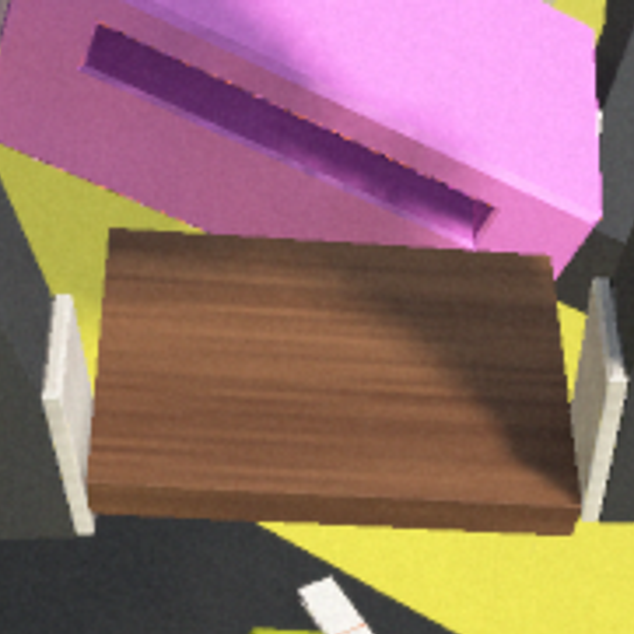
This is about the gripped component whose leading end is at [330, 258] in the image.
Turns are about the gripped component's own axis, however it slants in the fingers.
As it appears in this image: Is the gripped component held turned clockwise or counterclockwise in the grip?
clockwise

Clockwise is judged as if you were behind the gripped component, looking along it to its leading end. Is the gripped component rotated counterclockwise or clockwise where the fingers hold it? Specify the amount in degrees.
clockwise, 6°
